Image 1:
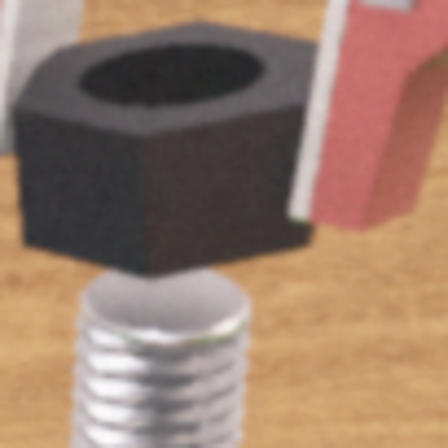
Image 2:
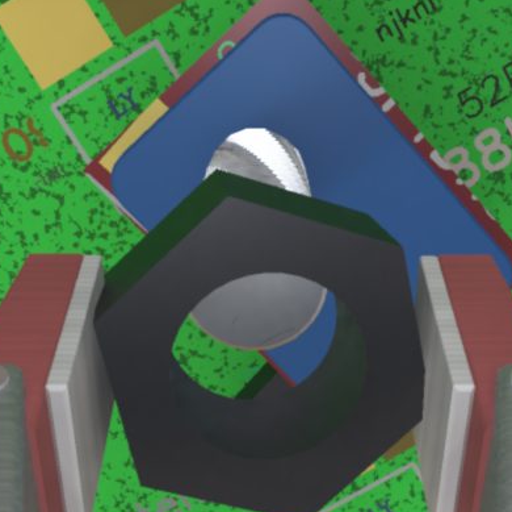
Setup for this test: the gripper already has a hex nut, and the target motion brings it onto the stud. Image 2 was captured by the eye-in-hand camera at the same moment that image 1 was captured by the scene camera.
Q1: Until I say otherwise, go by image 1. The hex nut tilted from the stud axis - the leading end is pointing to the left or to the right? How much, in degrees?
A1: Right, 6.1°

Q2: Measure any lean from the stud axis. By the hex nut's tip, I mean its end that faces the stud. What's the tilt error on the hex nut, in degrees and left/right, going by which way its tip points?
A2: 6.1° right

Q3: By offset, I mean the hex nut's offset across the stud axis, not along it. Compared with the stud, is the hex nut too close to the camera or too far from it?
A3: Too far

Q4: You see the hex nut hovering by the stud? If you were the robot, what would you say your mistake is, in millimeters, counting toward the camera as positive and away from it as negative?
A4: -2.4 mm

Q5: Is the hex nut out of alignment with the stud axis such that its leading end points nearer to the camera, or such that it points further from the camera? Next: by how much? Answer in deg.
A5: Nearer, 2.4°
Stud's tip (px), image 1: (164, 298)
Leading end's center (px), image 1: (178, 216)
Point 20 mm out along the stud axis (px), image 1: (173, 165)
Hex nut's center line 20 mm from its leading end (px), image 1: (171, 77)
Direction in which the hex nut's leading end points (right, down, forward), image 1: [0.14, 0.86, 0.48]
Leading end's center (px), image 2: (252, 319)
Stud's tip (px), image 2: (253, 280)
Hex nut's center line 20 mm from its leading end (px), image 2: (268, 368)
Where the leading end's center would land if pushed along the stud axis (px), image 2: (252, 297)
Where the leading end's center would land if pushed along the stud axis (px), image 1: (173, 290)
